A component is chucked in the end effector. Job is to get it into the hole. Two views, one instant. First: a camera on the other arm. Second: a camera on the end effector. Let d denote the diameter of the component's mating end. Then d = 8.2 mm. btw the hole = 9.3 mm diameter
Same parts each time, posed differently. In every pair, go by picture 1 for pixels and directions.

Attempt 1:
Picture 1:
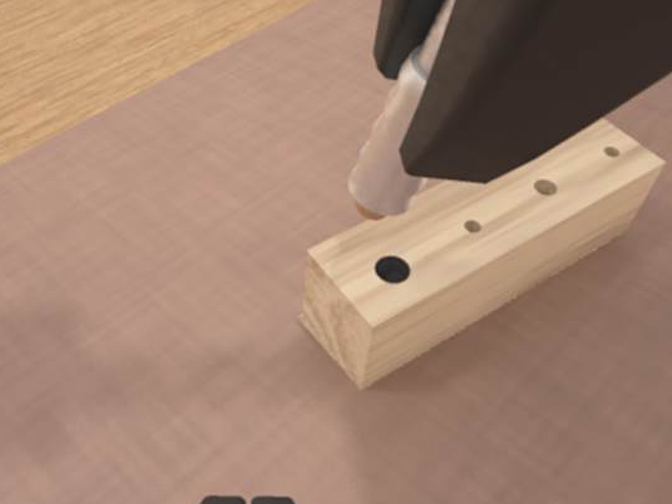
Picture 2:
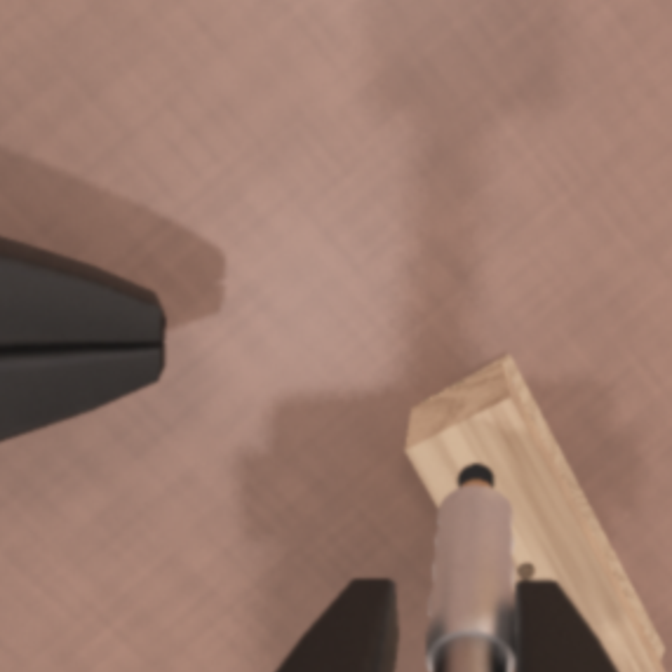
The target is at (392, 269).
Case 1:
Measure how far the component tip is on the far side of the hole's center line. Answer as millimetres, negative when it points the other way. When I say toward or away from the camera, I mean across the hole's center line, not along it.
-3
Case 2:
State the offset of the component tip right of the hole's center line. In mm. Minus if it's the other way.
-8

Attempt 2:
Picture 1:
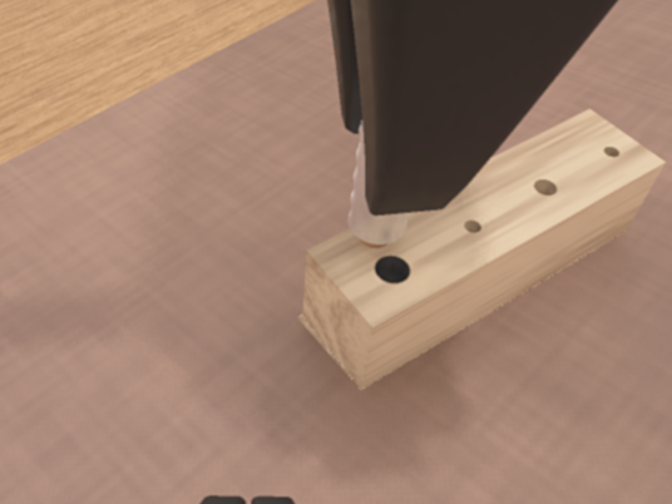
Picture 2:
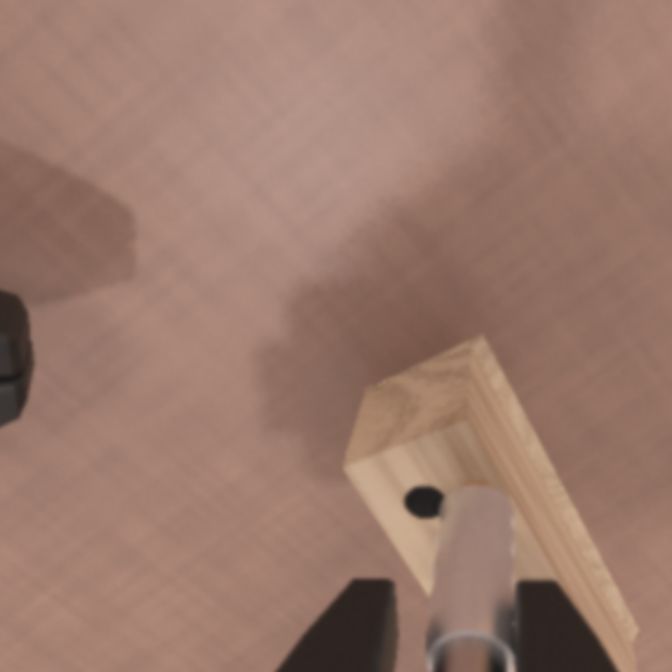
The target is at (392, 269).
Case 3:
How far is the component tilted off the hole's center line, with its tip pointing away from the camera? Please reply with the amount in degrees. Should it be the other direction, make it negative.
0.4
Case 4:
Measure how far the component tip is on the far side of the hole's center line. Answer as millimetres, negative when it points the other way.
10
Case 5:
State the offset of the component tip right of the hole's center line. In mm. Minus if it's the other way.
-6
